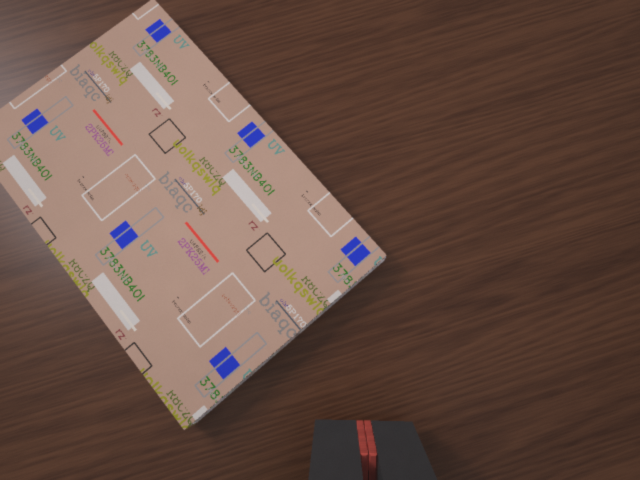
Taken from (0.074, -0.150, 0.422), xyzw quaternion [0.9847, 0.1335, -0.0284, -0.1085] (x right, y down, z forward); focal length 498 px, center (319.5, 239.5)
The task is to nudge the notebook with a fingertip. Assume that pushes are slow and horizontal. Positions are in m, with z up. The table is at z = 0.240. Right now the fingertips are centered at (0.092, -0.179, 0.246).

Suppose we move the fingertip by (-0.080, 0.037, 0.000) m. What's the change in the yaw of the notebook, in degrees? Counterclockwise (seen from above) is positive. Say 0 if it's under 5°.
-18

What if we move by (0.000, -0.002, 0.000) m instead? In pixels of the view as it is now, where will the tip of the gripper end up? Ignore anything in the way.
(361, 462)
